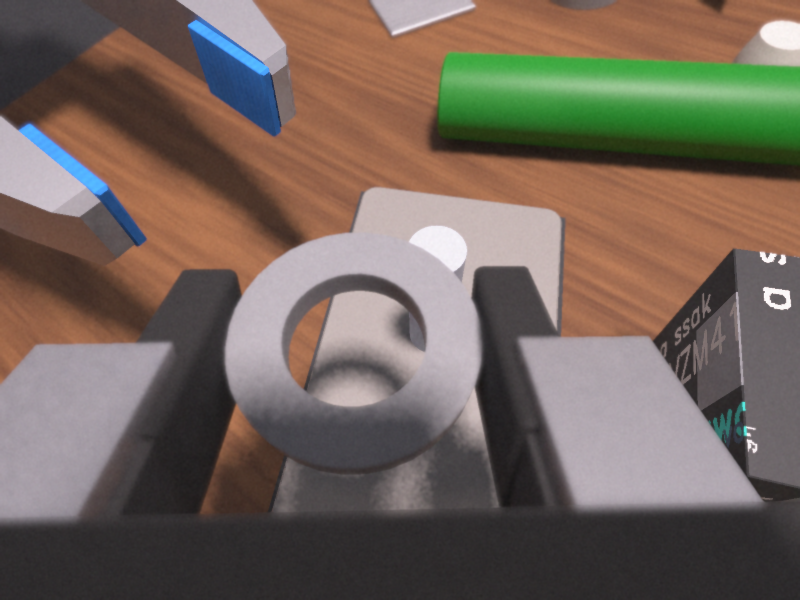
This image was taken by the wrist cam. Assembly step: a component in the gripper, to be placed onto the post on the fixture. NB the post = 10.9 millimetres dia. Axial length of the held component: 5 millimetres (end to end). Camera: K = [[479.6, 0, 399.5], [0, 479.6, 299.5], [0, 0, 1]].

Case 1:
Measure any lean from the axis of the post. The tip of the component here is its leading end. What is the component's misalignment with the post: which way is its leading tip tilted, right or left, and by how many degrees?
Left, 2.1 degrees

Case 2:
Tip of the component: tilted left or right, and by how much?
Left by 2.1°

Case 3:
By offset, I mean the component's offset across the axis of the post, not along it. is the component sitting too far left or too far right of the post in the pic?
too far left

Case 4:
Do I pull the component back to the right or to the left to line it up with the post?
right

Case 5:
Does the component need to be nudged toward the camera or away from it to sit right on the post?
Away from it

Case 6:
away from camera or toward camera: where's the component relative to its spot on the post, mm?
toward camera, 24 mm
